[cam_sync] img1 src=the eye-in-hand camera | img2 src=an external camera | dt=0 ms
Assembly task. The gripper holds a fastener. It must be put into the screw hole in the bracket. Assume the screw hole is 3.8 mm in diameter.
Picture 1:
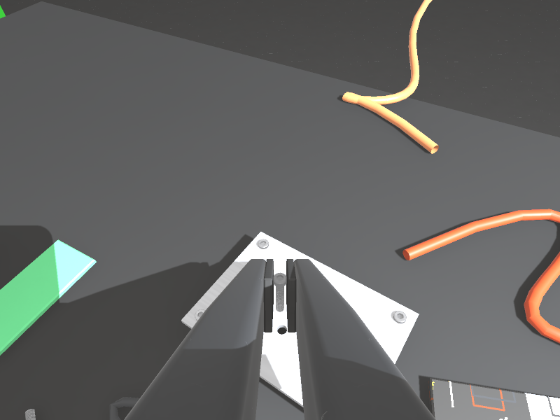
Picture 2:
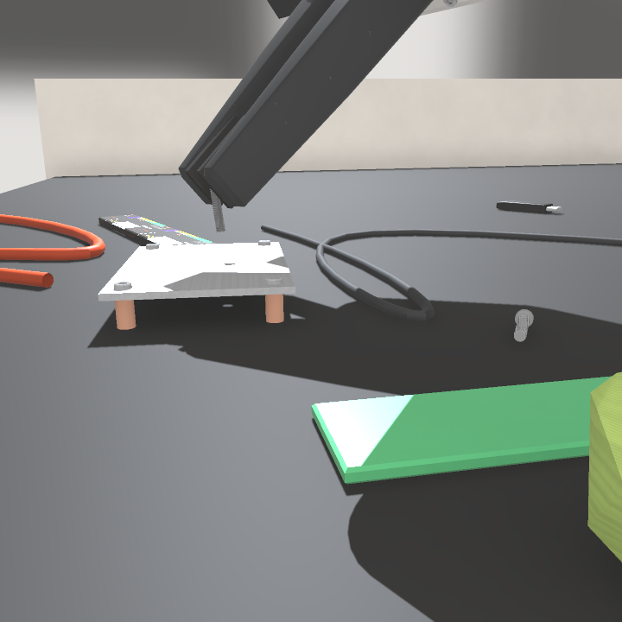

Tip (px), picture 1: (279, 308)
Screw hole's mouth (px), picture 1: (281, 329)
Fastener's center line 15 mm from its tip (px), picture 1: (279, 282)
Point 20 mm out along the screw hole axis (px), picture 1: (280, 303)
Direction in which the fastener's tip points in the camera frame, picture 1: [0.00, 0.74, 0.67]
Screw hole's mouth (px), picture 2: (229, 264)
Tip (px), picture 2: (220, 231)
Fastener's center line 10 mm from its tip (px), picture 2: (215, 199)
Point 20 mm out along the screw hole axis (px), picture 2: (226, 200)
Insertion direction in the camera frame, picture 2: [0.01, 0.96, 0.27]
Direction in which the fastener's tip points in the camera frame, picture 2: [0.11, 0.95, 0.31]
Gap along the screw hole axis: 10.7 mm
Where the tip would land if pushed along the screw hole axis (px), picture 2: (222, 265)
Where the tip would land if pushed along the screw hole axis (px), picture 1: (280, 322)
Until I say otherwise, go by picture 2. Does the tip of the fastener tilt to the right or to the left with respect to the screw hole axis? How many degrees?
Right, 6 degrees
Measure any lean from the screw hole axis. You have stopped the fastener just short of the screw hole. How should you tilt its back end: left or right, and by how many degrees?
Right, 6°
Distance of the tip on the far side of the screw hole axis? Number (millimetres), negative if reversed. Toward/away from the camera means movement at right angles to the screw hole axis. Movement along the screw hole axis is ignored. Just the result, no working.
-1.9
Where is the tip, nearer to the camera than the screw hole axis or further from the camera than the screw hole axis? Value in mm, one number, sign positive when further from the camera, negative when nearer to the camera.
-1.9
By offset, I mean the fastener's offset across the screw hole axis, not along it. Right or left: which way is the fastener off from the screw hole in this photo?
It's off to the left.
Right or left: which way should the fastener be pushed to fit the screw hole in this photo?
It should be pushed to the right.
